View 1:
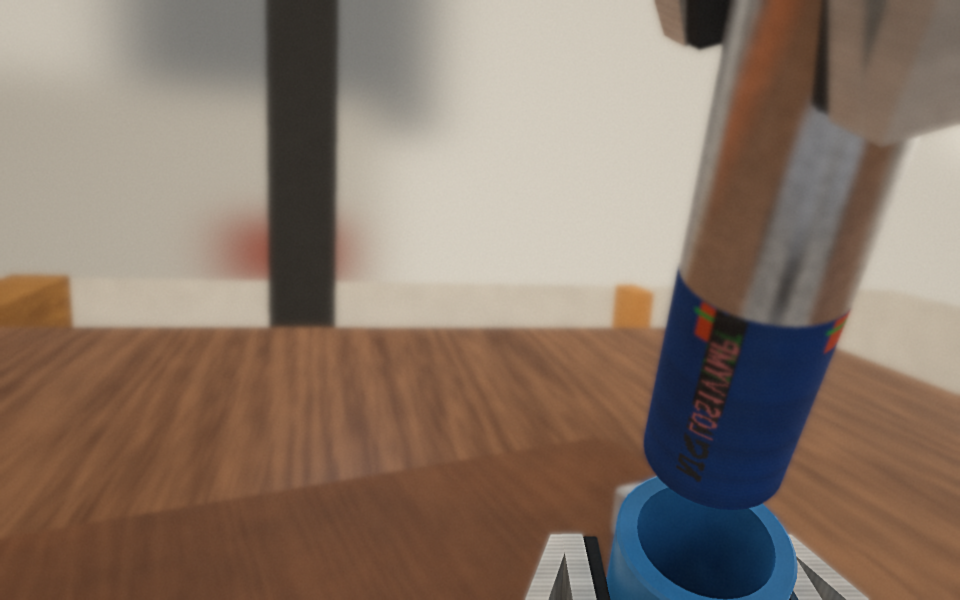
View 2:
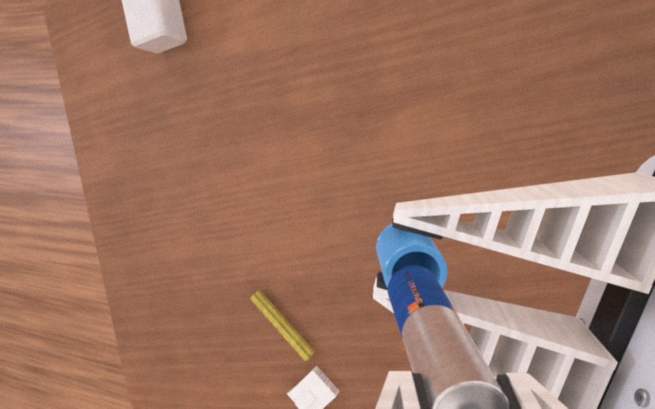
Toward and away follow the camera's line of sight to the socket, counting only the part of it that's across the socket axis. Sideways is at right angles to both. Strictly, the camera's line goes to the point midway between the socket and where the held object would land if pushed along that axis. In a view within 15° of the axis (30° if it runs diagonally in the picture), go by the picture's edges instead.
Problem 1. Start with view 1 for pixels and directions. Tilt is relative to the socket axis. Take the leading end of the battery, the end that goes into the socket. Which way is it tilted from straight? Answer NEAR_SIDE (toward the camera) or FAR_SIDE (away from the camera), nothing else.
FAR_SIDE
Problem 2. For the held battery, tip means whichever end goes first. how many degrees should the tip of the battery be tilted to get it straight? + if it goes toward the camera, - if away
+1.8°
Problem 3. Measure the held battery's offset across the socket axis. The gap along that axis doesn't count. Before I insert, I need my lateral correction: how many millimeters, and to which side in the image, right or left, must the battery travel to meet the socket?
1.7 mm, right
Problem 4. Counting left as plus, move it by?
-1.7 mm
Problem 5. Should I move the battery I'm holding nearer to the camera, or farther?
I should move it nearer.
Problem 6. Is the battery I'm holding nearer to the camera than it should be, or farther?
It's farther than it should be.
